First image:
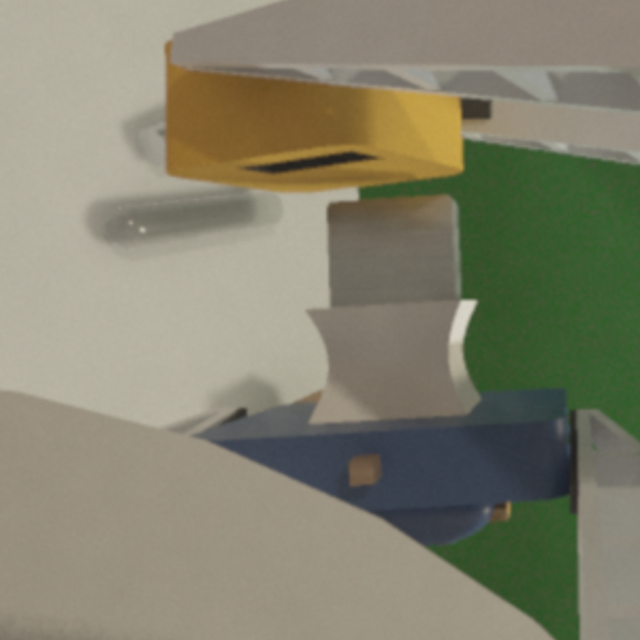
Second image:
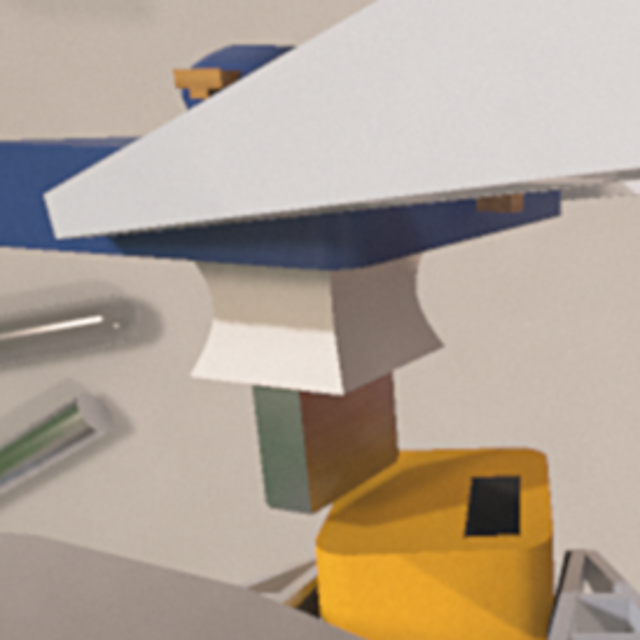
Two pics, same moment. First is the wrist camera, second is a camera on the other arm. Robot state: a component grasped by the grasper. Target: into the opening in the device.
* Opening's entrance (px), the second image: (494,503)
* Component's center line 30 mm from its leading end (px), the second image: (318,274)
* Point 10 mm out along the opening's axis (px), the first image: (311,229)
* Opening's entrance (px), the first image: (309,163)
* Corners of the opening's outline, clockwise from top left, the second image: (471,476), (520,475), (521,535), (463,537)
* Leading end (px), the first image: (393,200)
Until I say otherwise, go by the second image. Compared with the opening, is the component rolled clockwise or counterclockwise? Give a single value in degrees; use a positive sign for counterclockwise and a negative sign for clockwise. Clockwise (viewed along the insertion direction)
-24.7
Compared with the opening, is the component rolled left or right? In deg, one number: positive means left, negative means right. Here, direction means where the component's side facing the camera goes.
24.7
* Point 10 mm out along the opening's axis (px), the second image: (492,439)
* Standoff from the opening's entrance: 3.4 mm
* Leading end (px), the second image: (337,484)
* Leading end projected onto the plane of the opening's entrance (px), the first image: (392,181)
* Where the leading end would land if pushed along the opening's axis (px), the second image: (339,506)
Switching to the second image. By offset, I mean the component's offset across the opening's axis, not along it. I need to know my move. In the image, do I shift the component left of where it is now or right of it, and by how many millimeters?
Right of it, 21.8 mm
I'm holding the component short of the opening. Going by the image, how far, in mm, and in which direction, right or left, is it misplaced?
21.8 mm, left
